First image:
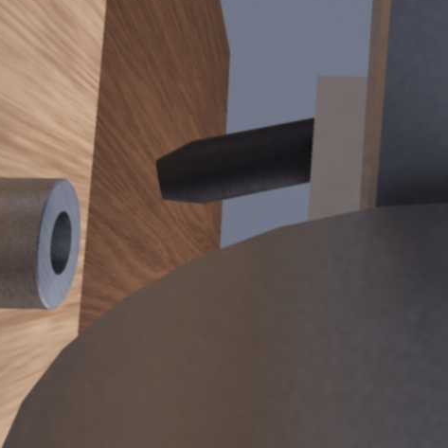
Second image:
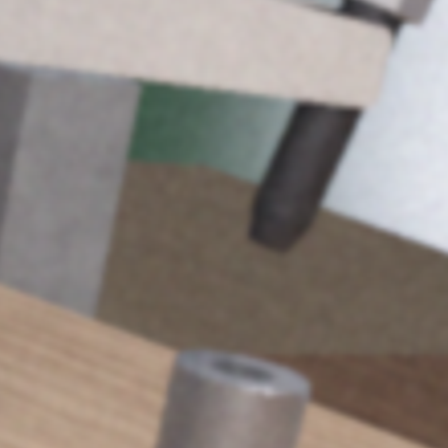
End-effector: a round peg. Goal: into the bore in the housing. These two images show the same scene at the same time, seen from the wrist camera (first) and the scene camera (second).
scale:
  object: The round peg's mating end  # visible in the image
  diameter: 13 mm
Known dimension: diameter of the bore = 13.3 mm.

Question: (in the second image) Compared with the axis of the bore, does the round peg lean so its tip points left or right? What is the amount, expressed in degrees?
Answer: Left, 12°
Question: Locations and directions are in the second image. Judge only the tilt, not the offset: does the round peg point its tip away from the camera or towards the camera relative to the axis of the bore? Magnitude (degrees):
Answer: Towards, 7°
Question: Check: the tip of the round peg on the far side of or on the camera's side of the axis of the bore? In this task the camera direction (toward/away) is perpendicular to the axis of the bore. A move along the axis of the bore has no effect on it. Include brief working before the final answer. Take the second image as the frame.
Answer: The second image: tip at (266, 247), bore at (242, 370)
The first image: tip at (159, 179), bore at (61, 242)
Let g be the gap along the axis, d the offset away from the second image's camera, and s the offset to the right in the second image
s ≈ -0.5 mm
In the second image it looks 24.8 mm out along the axis: 0.98 g + 0.21 d = 24.8
In the first image it looks -12.7 mm across the axis (down is positive): -0.82 d - 0.57 s = -12.7
Solving: g = 21.9 mm, d = 15.8 mm
Answer: Far side
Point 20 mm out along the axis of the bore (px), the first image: (155, 244)
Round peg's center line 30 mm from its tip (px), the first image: (303, 151)
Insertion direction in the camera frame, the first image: [-1.00, -0.01, 0.02]
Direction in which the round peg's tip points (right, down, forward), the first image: [-0.98, 0.18, -0.13]
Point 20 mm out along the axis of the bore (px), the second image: (264, 270)
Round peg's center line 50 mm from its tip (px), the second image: (372, 13)
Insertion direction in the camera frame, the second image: [-0.18, 0.96, 0.21]
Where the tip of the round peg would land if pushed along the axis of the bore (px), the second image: (243, 353)
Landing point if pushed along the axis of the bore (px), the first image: (51, 177)
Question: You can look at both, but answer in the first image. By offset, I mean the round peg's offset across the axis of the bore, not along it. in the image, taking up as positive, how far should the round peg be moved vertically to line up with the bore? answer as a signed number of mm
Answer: -13.1 mm
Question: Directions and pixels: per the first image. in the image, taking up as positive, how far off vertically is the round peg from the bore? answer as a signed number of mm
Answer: +13.1 mm
